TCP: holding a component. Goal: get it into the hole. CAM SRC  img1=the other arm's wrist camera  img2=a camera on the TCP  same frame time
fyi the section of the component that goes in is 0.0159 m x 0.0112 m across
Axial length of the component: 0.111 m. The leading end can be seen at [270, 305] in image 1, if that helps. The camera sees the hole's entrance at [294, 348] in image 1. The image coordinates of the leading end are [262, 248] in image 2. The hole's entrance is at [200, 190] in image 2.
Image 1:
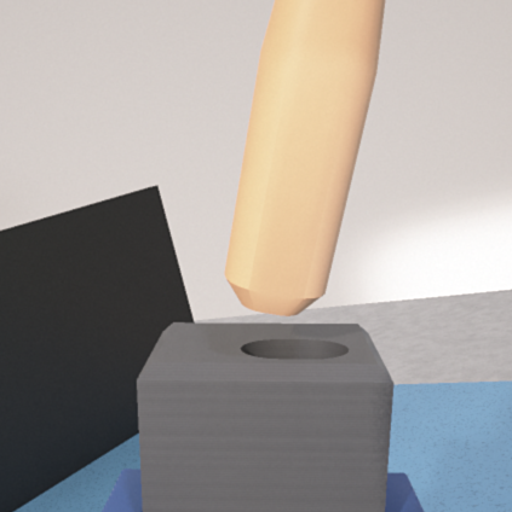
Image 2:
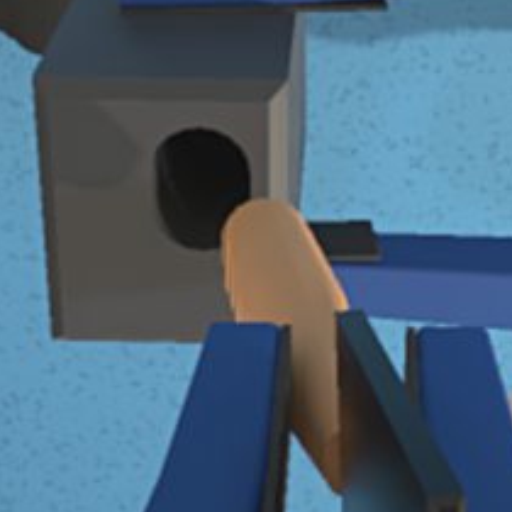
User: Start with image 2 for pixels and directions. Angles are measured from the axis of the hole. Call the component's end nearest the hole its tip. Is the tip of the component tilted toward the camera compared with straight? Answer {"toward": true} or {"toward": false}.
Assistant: {"toward": false}

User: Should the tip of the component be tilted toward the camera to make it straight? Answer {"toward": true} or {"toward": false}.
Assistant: {"toward": true}

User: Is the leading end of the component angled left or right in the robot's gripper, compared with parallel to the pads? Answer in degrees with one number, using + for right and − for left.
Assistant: -10

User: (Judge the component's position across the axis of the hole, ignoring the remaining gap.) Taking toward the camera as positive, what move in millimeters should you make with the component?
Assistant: 2.6 mm

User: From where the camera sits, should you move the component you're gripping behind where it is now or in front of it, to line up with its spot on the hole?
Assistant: In front

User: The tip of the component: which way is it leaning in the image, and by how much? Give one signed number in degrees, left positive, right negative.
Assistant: 8°

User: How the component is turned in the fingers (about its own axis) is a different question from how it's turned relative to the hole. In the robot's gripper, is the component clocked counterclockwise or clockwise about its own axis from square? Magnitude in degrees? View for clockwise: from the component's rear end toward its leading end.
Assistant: Counterclockwise, 3°
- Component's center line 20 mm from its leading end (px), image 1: [296, 177]
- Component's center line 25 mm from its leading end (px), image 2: [287, 307]
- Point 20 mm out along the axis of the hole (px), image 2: [186, 254]
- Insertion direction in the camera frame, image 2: [0.04, -0.45, 0.89]
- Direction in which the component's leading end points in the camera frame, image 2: [-0.13, -0.29, 0.95]
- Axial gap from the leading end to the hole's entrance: 9.1 mm
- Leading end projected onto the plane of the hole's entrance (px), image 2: [266, 219]
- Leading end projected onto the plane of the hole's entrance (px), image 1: [269, 362]
